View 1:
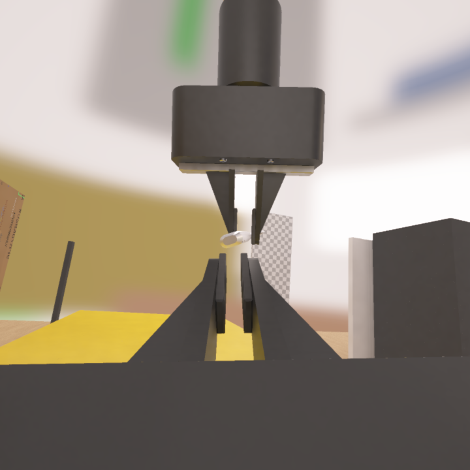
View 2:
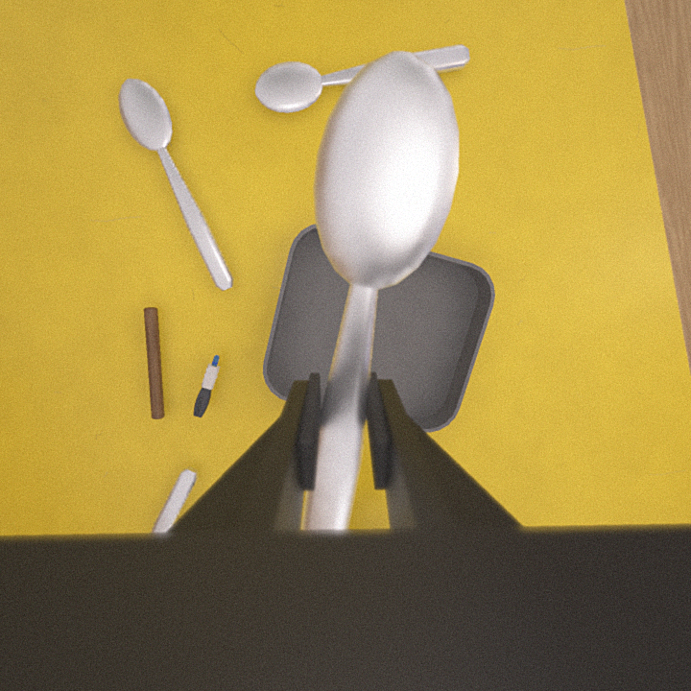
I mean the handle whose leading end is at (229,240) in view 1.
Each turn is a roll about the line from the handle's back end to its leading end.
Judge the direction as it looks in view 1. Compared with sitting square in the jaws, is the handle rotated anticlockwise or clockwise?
Anticlockwise
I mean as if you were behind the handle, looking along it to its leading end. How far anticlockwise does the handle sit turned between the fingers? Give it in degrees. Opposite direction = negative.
-19
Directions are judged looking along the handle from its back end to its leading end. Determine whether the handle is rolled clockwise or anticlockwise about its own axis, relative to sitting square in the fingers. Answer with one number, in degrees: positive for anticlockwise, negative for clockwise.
-19
